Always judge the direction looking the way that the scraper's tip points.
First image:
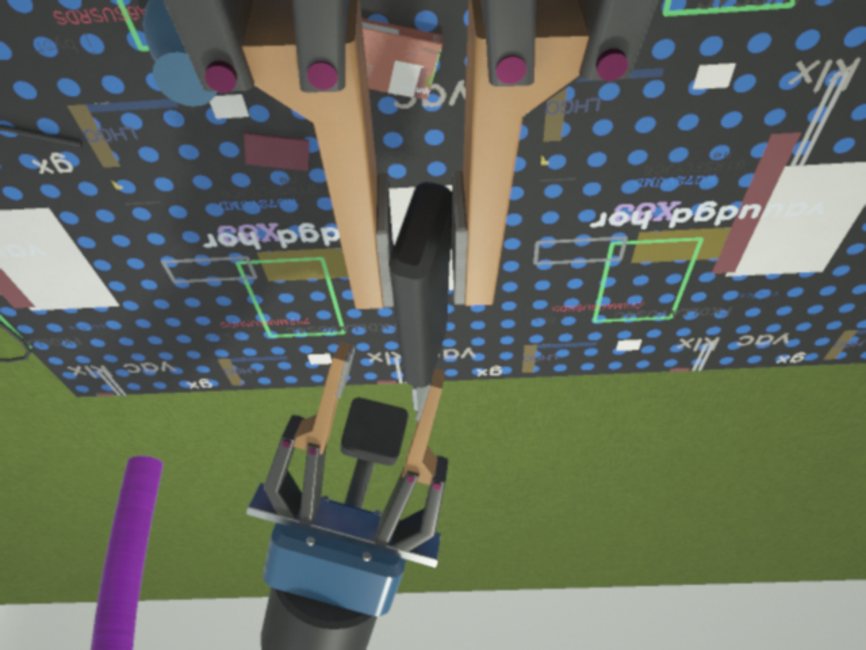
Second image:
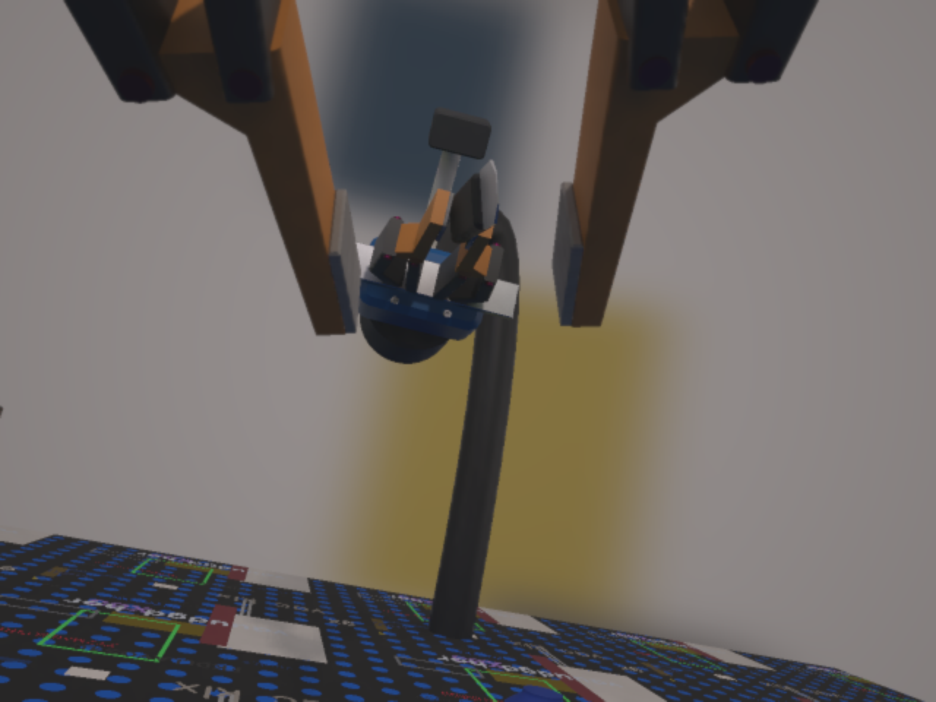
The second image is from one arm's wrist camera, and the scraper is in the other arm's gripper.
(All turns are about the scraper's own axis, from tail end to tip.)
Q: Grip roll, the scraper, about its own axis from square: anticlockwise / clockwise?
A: clockwise

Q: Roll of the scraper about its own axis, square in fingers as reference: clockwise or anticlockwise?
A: clockwise

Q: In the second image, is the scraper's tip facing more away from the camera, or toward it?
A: toward
